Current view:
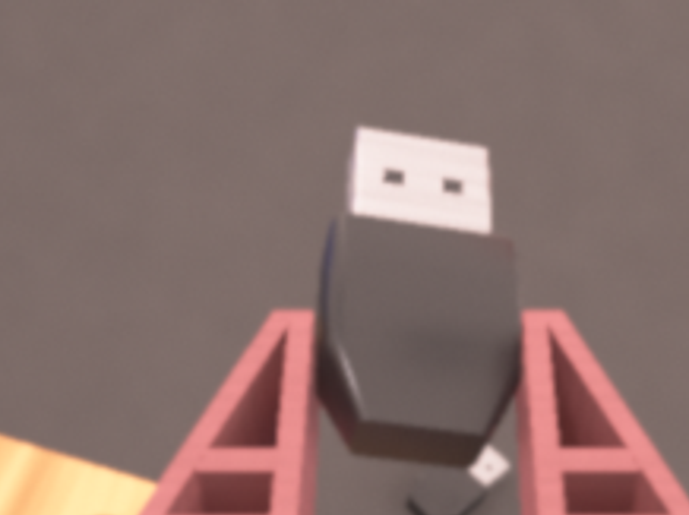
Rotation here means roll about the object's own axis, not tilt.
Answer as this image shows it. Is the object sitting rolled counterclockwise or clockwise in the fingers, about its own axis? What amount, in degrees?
Clockwise, 13°
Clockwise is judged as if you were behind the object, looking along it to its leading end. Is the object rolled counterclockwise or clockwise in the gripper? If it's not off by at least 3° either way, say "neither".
Clockwise
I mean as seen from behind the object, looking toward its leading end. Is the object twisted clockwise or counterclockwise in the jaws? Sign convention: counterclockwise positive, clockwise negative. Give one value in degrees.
-13
